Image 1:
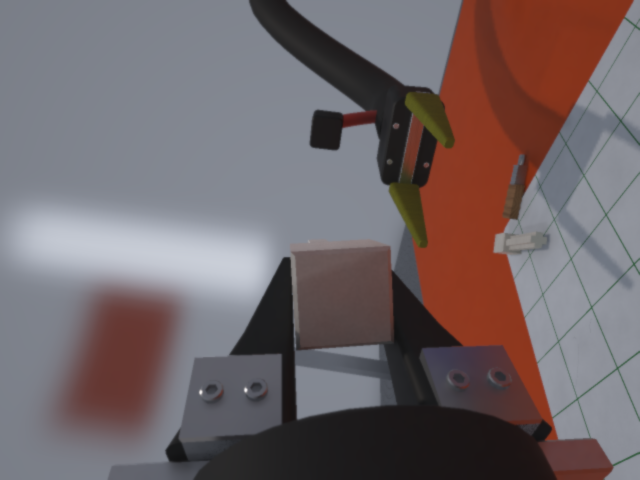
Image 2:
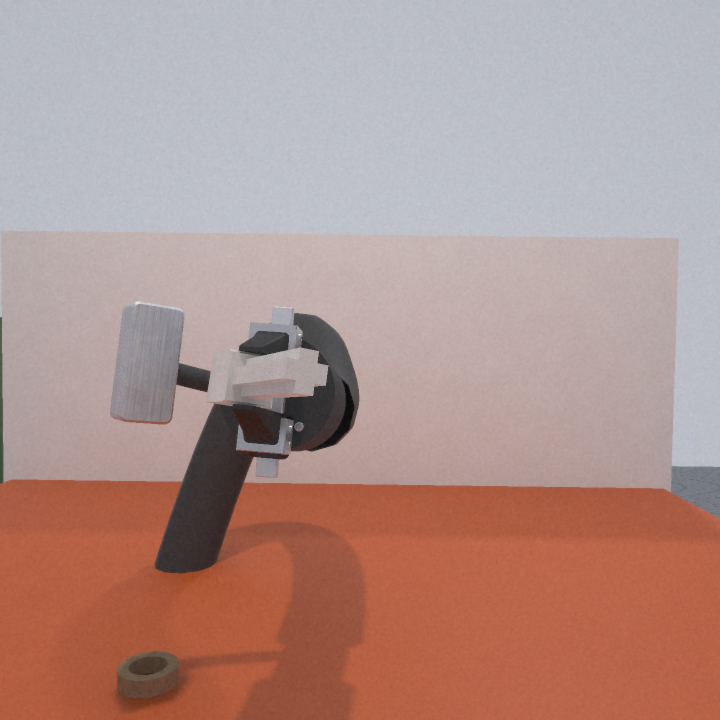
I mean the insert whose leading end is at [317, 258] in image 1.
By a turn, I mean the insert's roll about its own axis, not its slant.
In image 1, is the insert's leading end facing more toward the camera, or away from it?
Away
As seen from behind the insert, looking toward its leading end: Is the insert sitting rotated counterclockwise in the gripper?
Yes
